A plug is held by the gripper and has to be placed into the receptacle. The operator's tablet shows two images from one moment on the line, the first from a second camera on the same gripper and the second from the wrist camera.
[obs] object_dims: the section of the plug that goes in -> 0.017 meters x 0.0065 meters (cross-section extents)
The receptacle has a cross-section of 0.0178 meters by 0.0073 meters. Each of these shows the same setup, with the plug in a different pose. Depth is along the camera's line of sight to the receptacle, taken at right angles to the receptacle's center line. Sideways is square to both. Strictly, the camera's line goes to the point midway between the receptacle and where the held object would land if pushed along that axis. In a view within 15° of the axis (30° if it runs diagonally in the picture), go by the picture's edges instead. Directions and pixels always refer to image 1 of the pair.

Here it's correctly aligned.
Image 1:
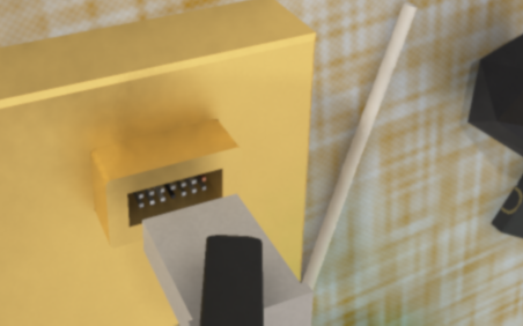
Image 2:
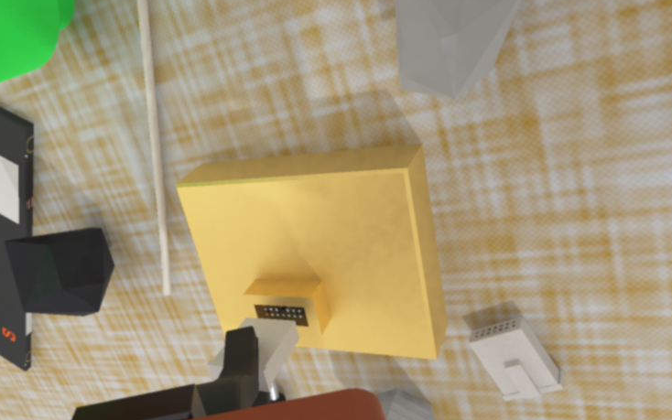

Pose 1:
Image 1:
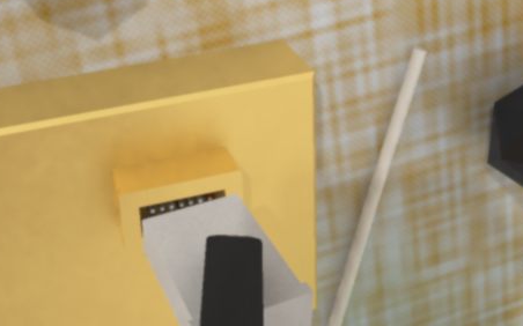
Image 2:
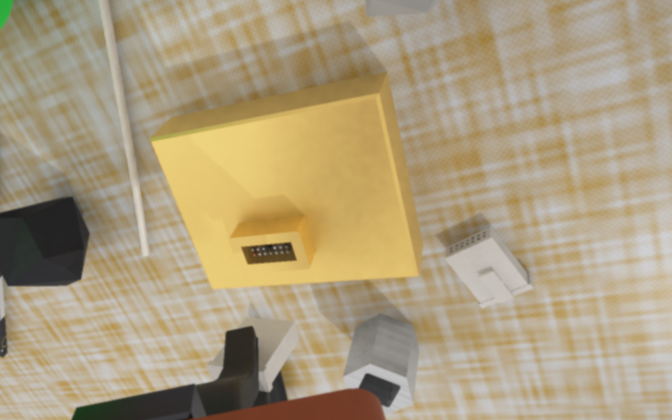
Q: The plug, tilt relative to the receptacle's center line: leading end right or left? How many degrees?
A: 5 degrees left
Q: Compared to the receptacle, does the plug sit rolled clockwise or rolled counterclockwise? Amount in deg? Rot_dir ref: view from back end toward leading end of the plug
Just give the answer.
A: 1 degree clockwise
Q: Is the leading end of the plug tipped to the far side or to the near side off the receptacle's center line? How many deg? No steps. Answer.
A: 7 degrees to the near side
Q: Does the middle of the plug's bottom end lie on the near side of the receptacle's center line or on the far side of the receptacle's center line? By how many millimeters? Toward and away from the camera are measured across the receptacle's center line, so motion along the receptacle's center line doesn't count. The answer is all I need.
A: 14 mm to the near side
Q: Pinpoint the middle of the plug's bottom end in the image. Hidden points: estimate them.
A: x=190, y=220
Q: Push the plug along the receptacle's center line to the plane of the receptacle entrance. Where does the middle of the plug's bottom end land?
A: x=162, y=157
